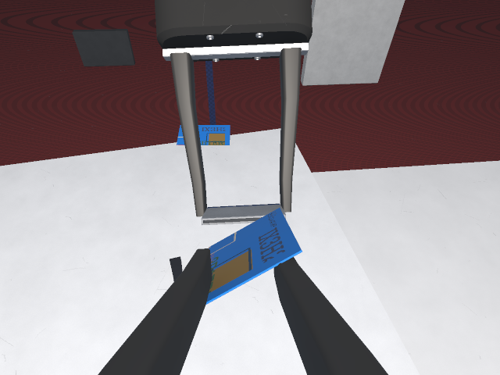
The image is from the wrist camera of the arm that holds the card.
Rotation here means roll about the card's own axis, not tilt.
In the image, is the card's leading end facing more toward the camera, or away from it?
Away
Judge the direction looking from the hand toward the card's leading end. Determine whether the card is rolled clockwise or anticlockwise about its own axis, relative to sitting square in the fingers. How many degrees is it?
27.0 deg anticlockwise
